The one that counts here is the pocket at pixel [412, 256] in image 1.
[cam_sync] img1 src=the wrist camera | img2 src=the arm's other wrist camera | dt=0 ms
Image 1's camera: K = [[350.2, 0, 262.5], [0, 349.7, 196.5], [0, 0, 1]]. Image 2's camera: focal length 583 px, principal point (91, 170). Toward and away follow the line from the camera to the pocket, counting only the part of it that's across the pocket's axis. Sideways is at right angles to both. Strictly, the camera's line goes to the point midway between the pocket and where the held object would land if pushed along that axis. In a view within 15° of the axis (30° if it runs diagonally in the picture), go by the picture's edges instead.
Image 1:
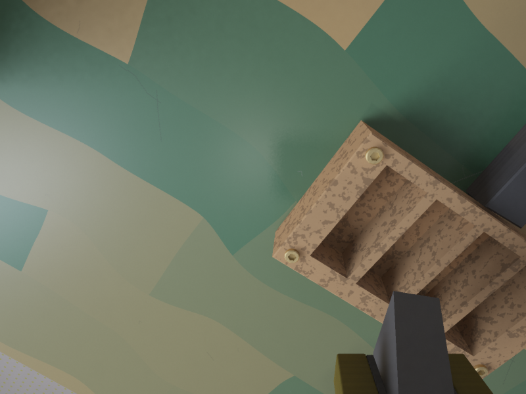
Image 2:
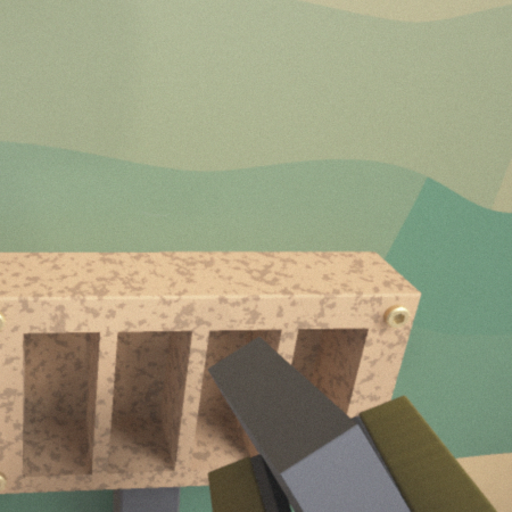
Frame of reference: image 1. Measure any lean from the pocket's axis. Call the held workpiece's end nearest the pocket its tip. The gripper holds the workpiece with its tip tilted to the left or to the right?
The tip is tilted to the right.
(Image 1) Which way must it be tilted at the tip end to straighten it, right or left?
left
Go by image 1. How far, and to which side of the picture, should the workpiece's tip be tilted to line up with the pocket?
15.8° to the left
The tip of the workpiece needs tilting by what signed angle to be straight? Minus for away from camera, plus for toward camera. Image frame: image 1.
-12.4°
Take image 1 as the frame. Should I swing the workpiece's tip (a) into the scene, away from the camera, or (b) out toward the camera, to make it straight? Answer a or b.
a
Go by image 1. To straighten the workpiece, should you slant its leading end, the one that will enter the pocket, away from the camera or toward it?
away
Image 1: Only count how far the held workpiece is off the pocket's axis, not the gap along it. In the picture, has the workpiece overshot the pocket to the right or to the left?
It has overshot to the left.
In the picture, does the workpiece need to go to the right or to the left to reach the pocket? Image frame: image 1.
It needs to go to the right.
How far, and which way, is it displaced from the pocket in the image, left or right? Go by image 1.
12.9 mm left
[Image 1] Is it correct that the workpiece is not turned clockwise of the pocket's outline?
Yes
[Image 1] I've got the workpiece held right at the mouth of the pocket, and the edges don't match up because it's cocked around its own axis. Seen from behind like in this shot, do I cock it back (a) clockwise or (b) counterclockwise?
a
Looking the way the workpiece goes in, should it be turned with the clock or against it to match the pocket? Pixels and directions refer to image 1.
With it
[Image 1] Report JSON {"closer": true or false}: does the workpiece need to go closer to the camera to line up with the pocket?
{"closer": true}
